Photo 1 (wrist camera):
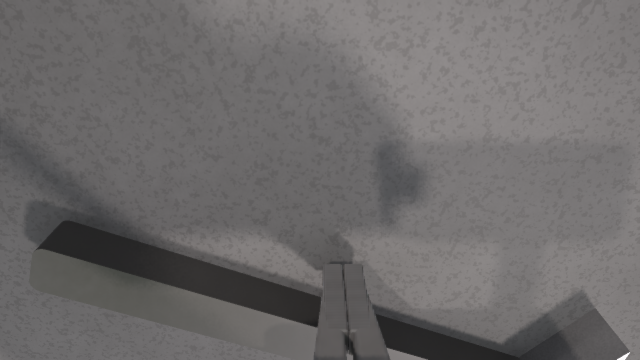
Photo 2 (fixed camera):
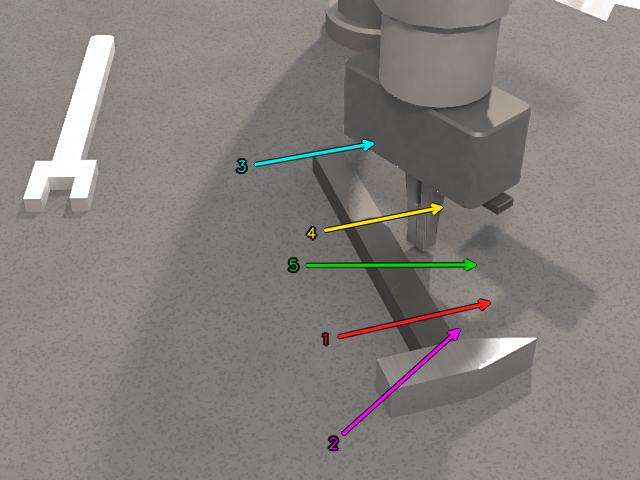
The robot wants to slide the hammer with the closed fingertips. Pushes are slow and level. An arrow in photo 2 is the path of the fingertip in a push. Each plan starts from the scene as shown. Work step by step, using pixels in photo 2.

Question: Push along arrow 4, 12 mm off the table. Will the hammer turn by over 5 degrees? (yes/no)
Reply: Center of mass: [434, 354]
Path: [325, 230] to [440, 207]
Looking along the push, its line passes 117 mm left of the center of mass.
Pushing on the left turns it clockwise.
Answer: yes

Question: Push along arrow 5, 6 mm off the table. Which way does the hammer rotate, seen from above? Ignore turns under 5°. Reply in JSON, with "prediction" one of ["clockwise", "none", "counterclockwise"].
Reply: Center of mass: [434, 354]
Path: [307, 265] to [474, 264]
Looking along the push, its line passes 79 mm left of the center of mass.
Pushing on the left turns it clockwise.
Answer: {"prediction": "clockwise"}
